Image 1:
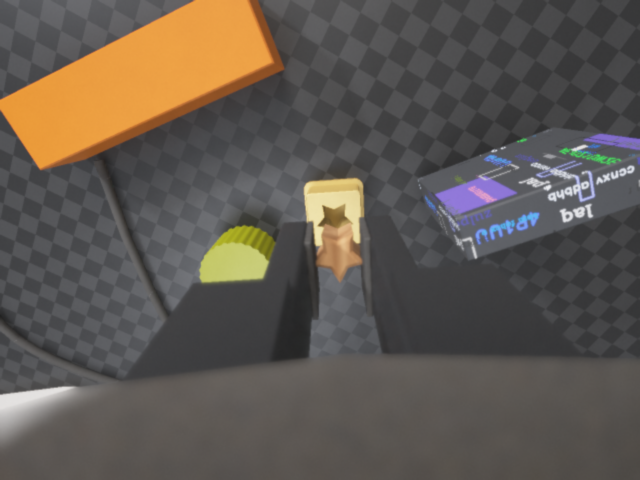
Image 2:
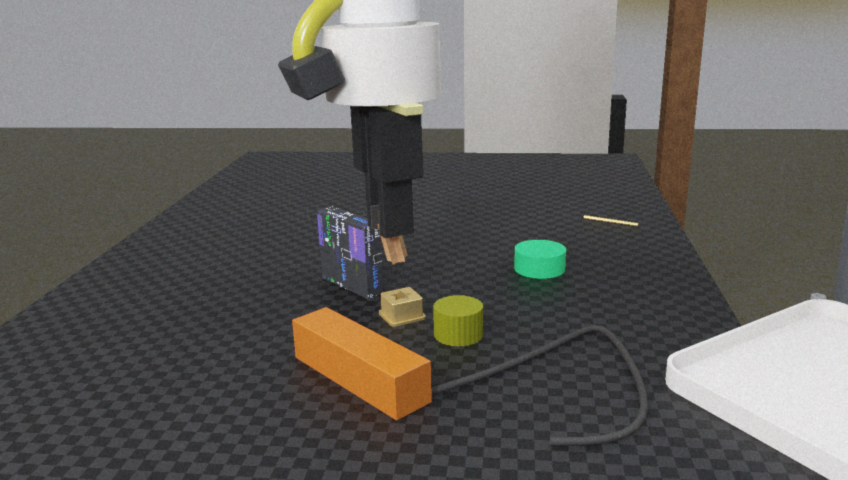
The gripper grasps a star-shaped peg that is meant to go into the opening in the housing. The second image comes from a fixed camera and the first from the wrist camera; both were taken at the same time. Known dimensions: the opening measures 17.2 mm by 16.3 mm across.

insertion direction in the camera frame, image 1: [0.04, -0.36, 0.93]
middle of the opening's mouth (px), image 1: (334, 219)
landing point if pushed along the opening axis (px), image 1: (338, 217)
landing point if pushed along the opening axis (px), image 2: (399, 294)
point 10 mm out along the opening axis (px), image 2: (400, 283)
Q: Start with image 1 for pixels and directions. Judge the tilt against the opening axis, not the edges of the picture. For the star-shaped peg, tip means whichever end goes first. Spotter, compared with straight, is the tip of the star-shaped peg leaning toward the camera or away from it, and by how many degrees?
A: Away from the camera, 13°
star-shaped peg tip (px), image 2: (398, 260)
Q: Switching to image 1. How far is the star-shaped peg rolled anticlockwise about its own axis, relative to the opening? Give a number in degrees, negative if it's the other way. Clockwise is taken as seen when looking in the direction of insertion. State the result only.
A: 0
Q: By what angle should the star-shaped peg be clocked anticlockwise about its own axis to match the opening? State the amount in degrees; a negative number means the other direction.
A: 0
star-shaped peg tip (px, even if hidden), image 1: (338, 240)
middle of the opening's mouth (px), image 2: (401, 295)
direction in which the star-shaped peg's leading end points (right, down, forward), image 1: [0.06, -0.15, 0.99]
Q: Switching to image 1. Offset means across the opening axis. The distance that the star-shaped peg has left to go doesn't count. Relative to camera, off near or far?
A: Near
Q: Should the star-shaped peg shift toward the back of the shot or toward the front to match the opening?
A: Toward the back
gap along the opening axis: 0.0281 m
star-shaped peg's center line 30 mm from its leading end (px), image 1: (338, 255)
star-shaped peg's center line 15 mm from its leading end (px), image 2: (393, 242)
